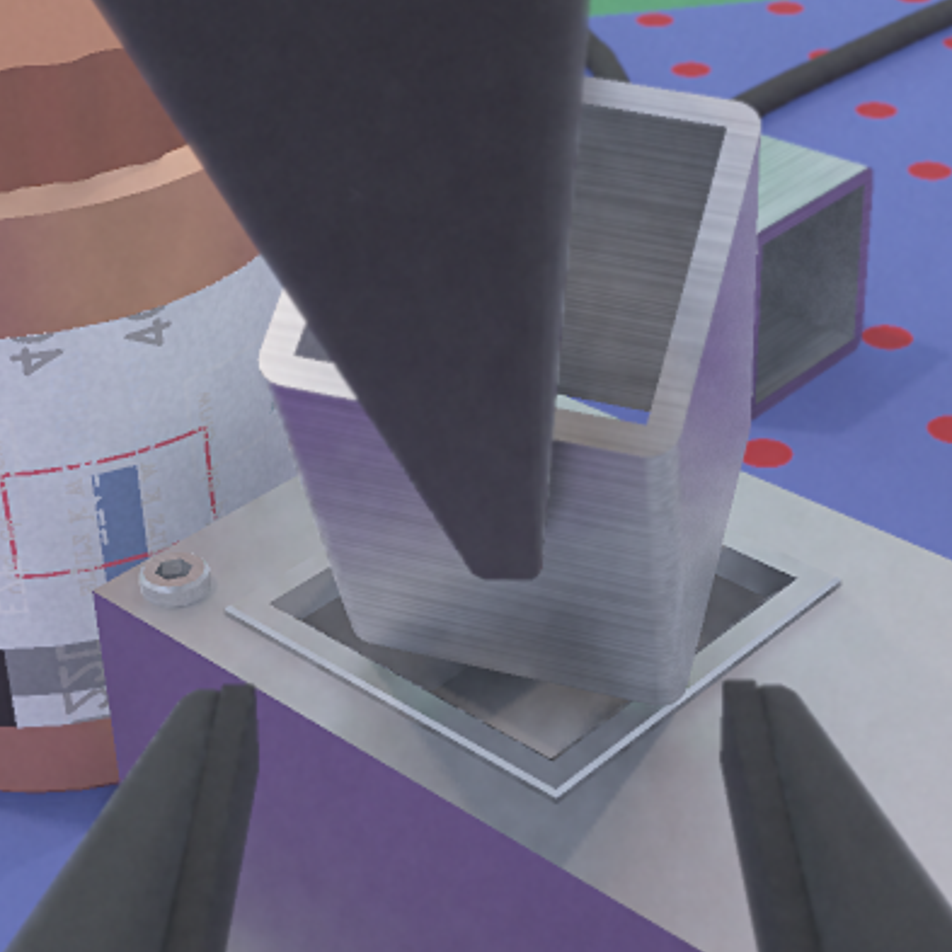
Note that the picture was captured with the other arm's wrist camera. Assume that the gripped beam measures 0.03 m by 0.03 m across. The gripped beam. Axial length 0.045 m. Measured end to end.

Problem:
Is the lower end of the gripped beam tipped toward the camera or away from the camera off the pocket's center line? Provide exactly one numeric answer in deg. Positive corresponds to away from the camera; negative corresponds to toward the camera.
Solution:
30
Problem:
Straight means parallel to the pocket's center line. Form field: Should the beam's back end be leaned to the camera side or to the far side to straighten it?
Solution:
The back end should be leaned 30° to the far side.
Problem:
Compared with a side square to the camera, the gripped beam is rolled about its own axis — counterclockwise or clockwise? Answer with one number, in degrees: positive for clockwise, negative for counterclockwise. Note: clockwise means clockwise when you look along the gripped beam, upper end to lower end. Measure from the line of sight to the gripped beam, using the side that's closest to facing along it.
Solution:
22
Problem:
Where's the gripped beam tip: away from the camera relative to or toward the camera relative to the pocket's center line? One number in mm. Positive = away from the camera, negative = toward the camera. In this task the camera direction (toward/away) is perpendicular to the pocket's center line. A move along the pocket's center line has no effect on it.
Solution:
-2
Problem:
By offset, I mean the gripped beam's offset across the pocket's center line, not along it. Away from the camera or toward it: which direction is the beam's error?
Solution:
Toward the camera.
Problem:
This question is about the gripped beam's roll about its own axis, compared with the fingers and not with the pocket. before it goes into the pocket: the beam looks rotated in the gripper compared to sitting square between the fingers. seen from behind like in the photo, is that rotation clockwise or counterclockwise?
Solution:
clockwise
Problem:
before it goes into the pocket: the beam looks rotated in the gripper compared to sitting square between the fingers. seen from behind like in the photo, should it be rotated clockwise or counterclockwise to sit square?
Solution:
counterclockwise
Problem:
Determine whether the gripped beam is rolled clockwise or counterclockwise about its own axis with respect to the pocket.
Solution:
counterclockwise
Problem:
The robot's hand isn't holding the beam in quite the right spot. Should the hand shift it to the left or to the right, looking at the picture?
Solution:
It should shift it to the left.
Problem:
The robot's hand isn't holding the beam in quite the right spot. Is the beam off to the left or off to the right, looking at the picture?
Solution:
It's off to the right.
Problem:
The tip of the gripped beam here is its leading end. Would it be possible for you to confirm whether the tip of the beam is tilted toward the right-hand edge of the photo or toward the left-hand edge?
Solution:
It is tilted toward the right-hand edge.
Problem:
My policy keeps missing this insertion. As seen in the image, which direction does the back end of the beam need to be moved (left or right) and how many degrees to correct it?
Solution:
Right, 3 degrees
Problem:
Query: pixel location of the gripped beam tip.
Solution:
[553, 520]
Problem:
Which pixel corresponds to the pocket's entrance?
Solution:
[534, 590]
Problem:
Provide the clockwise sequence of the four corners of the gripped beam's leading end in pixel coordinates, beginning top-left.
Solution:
[438, 348], [755, 409], [681, 711], [344, 637]
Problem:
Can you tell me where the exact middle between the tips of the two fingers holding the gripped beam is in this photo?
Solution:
[518, 351]
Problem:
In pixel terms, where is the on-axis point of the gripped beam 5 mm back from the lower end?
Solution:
[550, 495]
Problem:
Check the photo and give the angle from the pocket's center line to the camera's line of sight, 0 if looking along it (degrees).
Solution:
55 degrees
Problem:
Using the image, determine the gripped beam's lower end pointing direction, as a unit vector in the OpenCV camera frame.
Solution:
[0.08, 0.48, 0.87]
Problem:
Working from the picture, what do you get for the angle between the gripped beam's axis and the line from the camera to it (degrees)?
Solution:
27 degrees
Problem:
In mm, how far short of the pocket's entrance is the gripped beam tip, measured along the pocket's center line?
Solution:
9 mm
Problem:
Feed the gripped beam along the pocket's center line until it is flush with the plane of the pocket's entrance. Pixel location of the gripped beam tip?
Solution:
[554, 600]
